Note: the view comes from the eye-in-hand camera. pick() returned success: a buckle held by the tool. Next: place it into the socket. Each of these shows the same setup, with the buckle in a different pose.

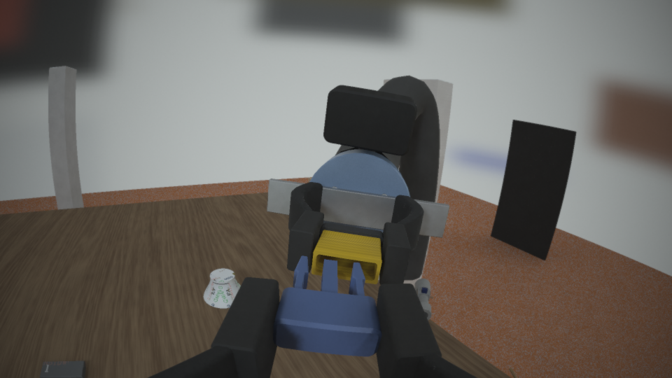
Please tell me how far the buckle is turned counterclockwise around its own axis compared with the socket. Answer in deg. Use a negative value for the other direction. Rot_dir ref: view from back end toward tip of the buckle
-1
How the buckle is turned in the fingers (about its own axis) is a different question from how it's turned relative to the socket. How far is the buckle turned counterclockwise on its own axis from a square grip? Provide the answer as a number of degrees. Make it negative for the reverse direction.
-5
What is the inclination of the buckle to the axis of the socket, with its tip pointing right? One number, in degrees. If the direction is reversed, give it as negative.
-7
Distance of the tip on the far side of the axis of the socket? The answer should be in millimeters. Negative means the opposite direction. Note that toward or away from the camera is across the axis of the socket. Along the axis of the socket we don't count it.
-2.9
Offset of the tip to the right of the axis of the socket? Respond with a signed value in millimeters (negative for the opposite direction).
-6.2
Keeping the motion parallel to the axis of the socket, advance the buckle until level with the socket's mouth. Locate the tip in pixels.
[332, 258]
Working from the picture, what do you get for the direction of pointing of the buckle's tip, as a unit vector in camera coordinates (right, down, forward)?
[0.00, -0.25, 0.97]

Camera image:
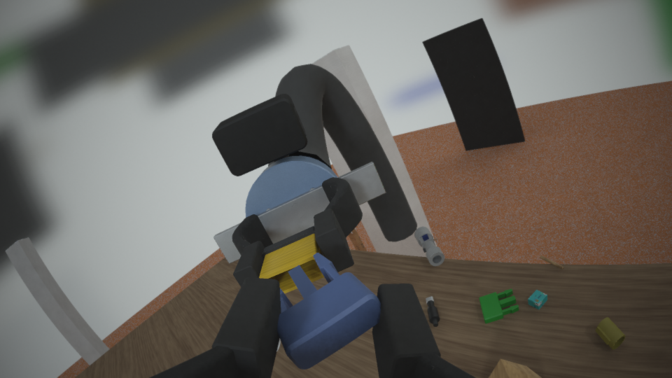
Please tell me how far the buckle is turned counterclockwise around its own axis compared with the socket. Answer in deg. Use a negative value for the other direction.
2
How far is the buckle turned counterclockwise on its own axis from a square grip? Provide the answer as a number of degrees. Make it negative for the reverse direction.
30
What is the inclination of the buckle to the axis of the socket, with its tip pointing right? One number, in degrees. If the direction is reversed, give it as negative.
-16
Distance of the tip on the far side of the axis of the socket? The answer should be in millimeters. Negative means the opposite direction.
-8.3
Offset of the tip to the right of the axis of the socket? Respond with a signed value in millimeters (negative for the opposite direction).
2.3
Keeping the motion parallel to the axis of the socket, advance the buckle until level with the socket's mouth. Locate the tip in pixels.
[298, 261]
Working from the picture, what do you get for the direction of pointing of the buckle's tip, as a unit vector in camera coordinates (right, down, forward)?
[-0.37, -0.15, 0.92]

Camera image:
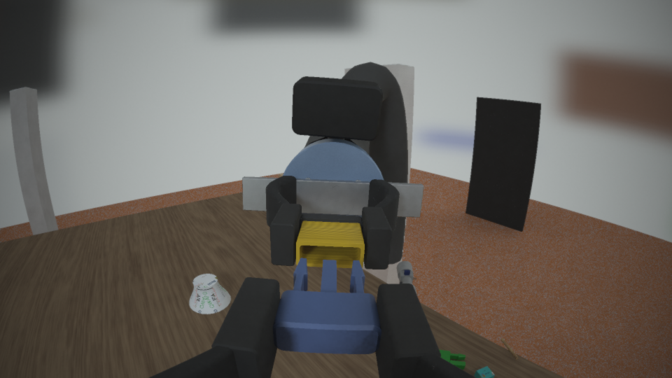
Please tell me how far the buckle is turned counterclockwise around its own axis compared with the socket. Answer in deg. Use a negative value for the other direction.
0
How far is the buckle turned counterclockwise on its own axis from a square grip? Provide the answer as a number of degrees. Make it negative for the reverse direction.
0
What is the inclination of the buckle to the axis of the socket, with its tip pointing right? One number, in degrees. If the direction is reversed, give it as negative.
0
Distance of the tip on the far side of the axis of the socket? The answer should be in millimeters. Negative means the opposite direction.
0.0
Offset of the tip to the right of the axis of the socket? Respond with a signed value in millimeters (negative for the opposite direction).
0.0
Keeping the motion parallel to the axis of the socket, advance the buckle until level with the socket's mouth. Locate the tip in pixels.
[330, 255]
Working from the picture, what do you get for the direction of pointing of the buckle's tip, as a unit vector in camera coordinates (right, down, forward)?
[0.00, -0.25, 0.97]

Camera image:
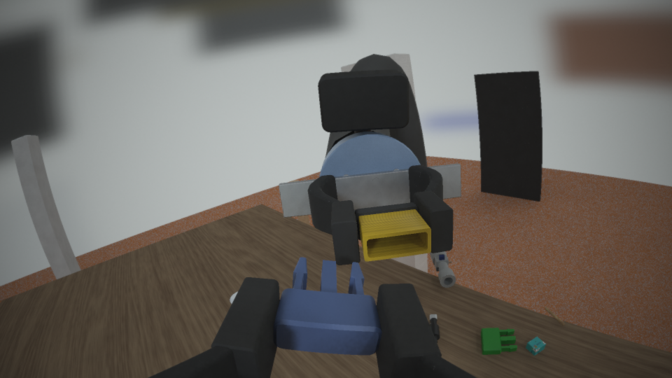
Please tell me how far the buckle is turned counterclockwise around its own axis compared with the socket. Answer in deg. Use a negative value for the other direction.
-13
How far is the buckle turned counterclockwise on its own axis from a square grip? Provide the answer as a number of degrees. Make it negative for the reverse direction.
-4
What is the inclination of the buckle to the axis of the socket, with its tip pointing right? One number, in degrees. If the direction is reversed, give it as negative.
-1
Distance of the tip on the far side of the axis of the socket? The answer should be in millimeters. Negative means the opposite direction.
0.2
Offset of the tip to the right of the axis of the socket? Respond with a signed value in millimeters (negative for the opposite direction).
-28.4
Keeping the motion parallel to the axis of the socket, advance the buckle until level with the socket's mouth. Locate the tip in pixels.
[328, 258]
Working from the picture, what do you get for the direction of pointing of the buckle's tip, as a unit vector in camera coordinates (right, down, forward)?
[-0.01, -0.24, 0.97]
